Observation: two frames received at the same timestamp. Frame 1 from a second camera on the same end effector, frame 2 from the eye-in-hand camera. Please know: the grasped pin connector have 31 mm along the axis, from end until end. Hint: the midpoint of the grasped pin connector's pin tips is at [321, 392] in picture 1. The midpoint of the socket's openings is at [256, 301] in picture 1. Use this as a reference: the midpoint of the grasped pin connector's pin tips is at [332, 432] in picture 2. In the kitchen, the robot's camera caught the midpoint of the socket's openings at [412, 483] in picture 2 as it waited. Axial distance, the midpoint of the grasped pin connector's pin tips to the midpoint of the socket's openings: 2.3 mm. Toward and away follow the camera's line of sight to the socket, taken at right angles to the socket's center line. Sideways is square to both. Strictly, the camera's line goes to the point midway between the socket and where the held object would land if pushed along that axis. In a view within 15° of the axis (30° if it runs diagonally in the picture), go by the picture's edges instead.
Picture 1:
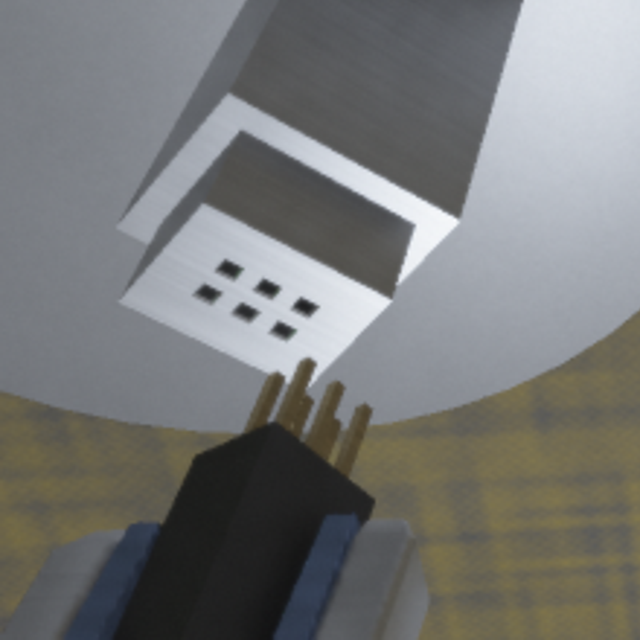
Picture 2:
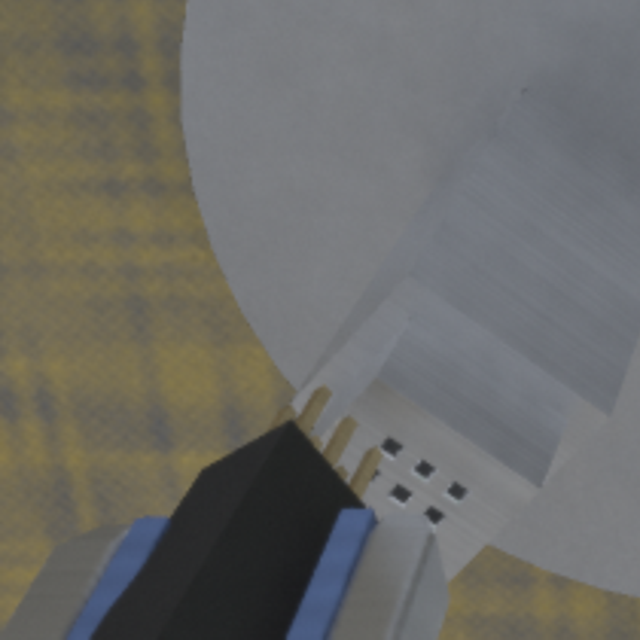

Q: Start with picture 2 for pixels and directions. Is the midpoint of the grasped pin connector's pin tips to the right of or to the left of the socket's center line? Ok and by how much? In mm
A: 6 mm left
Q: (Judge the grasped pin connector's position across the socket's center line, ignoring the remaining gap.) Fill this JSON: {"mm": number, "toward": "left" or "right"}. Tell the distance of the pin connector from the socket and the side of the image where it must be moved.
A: {"mm": 6, "toward": "right"}
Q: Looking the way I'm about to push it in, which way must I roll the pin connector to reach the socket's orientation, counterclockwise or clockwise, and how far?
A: Counterclockwise, 18°.
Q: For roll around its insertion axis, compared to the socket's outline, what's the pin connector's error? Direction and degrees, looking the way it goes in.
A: Clockwise 18°
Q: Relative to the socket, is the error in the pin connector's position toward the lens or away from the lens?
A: Toward the lens
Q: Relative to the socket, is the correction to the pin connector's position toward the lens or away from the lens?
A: Away from the lens
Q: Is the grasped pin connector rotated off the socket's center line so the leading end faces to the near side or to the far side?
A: Far side
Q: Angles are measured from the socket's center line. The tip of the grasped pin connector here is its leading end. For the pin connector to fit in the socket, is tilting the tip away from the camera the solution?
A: No
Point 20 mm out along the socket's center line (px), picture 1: [134, 584]
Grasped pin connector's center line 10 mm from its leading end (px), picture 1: [265, 533]
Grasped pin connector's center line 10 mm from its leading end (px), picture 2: [270, 541]
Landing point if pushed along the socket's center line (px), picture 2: [346, 407]
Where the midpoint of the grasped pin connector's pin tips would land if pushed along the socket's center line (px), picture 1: [331, 364]
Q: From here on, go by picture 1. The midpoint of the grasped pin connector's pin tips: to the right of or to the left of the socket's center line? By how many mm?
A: 6 mm right
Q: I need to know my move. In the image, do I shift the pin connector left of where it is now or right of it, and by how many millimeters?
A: Left of it, 6 mm
